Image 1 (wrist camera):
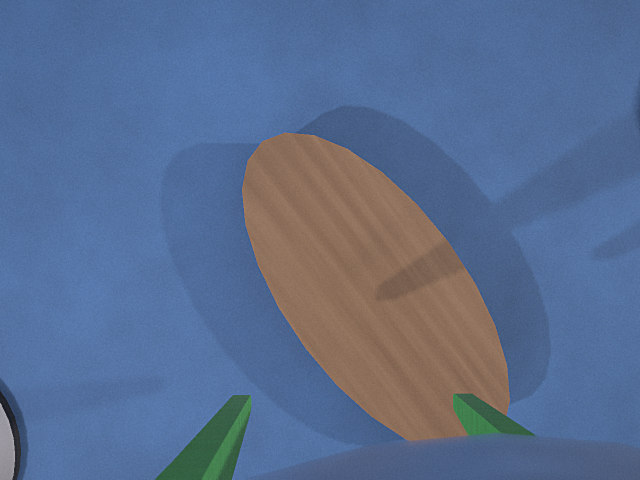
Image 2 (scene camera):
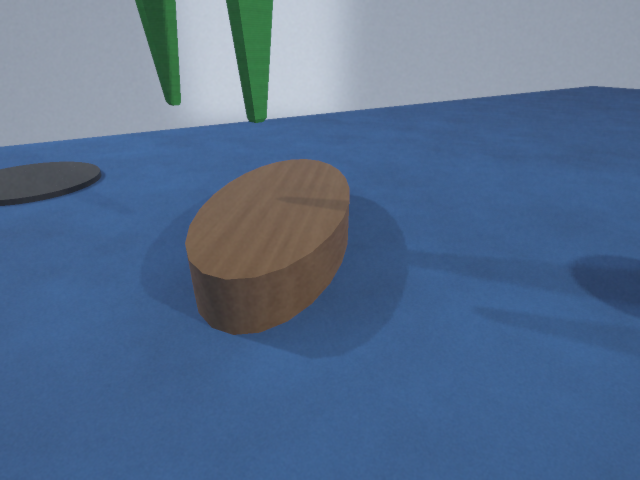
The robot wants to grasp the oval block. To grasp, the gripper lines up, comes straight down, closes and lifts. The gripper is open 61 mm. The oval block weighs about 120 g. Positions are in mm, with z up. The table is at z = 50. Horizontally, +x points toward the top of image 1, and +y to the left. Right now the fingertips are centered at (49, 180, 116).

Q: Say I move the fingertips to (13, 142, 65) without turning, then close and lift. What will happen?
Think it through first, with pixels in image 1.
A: Open fingertips: (362, 439) and (508, 437)
Their height above the table: 15 mm
Way in: clear.
The fingers overlap it by 9 mm from their tips.
They only catch its edge, so the first finger pushes it aside.
Answer: A finger catches its edge, and pushes it aside.

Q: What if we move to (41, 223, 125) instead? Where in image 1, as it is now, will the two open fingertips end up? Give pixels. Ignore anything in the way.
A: (96, 441) and (312, 440)

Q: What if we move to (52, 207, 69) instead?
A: (203, 349) and (353, 348)

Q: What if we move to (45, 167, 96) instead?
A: (298, 388) and (473, 387)

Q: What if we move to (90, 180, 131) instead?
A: (242, 270) and (470, 268)
